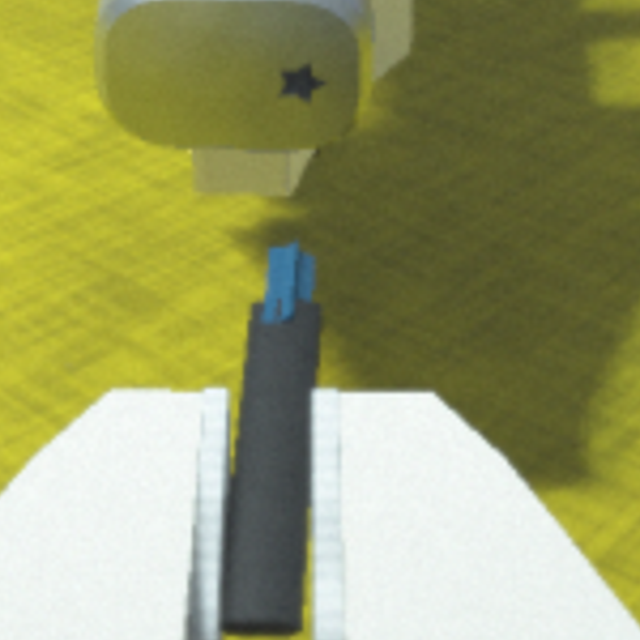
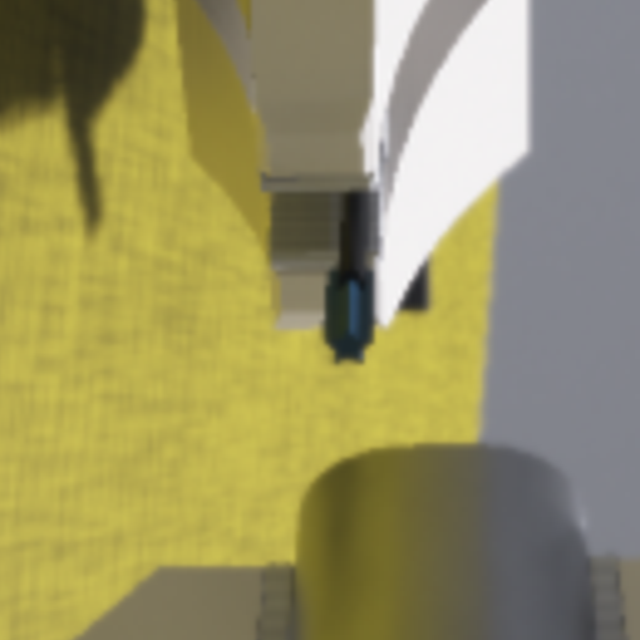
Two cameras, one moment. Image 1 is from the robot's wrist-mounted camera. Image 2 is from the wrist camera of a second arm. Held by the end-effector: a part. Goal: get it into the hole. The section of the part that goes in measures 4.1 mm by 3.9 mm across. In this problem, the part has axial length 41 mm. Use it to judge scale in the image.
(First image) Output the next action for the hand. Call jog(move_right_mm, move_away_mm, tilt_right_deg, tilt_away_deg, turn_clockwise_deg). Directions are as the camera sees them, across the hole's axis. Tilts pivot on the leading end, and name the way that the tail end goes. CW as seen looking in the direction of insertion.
jog(0.3, -6.4, 2, 0, 3)
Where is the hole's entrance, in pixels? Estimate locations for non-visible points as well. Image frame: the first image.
(300, 83)
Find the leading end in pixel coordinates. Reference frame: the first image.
(290, 256)
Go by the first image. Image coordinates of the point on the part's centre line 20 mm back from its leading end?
(276, 418)
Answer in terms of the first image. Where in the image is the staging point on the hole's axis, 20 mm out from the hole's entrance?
(295, 217)
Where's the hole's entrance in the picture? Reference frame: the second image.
(430, 502)
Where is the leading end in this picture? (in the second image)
(348, 349)
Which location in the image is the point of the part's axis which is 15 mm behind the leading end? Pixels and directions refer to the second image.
(354, 240)
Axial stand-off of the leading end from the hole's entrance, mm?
18.1 mm
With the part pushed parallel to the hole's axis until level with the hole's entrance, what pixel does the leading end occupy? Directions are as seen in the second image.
(340, 508)
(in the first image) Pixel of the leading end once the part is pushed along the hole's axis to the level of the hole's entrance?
(295, 135)
